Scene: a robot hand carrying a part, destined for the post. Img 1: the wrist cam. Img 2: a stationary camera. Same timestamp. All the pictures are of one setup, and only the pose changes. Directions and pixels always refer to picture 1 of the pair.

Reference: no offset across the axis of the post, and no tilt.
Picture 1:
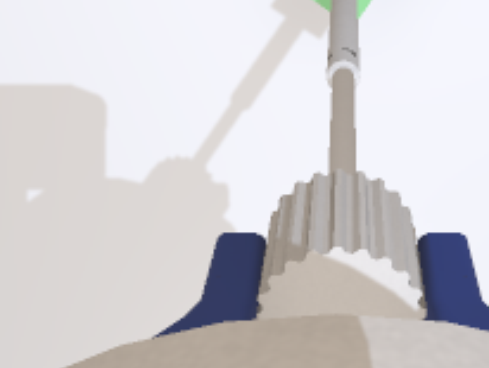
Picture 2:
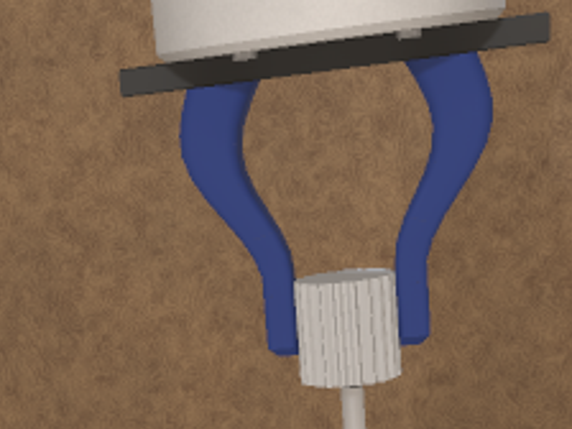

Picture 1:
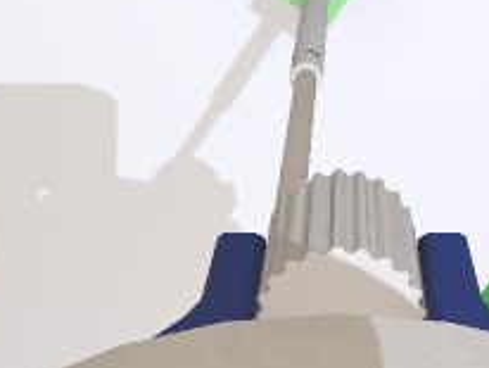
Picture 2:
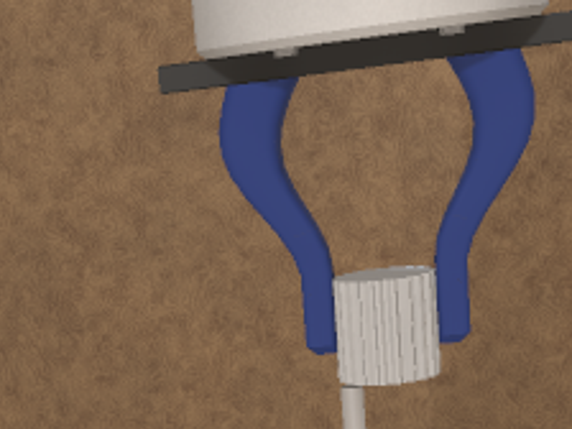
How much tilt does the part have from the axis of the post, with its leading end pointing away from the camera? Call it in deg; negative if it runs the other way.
0
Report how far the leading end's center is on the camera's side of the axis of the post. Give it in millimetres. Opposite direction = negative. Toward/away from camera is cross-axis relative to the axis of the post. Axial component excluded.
1
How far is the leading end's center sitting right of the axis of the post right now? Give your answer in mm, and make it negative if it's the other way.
9
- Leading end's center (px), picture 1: [341, 235]
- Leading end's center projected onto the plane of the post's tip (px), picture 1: [341, 230]
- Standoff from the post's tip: 2 mm

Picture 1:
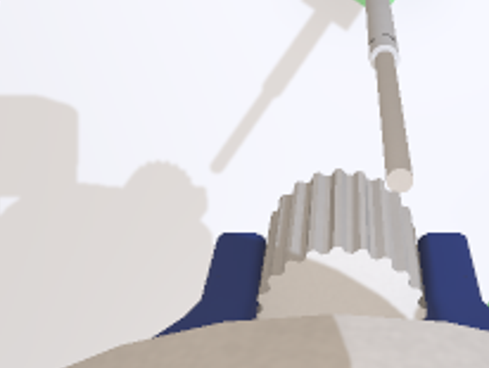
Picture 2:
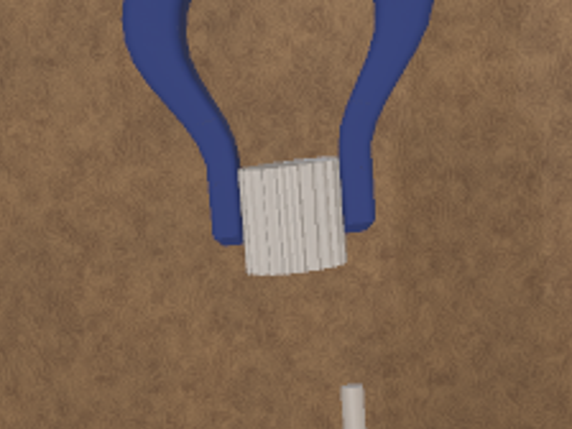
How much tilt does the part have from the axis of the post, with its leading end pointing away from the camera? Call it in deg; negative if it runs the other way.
0
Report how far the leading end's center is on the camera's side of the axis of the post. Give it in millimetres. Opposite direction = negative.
5
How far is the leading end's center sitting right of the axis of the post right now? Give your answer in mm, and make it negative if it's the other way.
-10
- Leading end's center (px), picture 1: [341, 235]
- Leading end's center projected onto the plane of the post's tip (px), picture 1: [342, 161]
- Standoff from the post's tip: 27 mm

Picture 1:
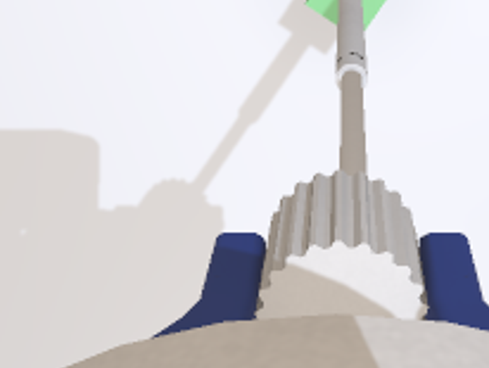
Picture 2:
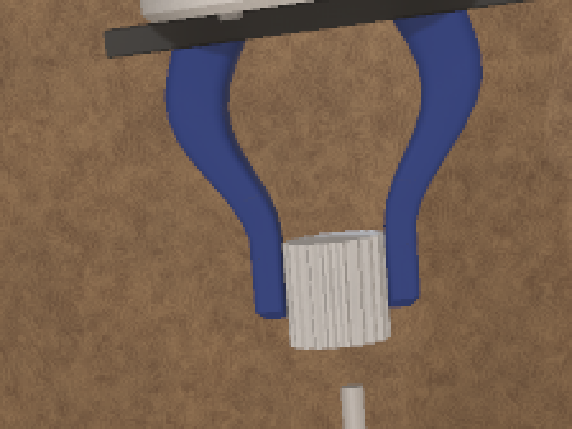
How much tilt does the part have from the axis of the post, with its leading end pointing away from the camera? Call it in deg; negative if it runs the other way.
0
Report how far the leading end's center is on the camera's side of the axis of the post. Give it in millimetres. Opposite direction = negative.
0
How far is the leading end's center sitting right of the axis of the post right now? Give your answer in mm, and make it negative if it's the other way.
-2
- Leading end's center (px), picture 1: [342, 236]
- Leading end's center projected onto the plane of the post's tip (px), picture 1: [342, 206]
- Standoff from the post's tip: 11 mm

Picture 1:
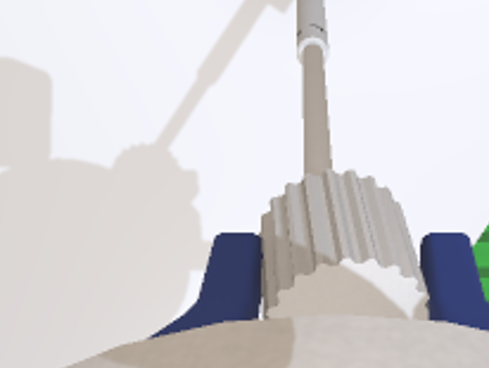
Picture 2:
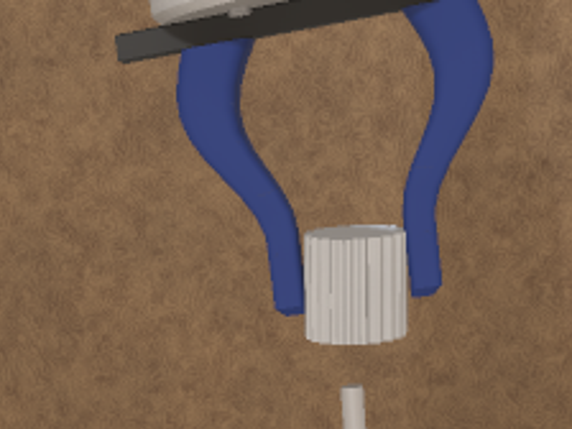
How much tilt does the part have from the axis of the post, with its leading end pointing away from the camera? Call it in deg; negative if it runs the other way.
-3
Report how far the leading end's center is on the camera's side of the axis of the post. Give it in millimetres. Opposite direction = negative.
0
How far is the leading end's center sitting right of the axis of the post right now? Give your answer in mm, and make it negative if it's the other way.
2
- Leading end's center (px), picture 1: [332, 232]
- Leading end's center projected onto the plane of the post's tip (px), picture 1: [329, 196]
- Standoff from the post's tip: 12 mm
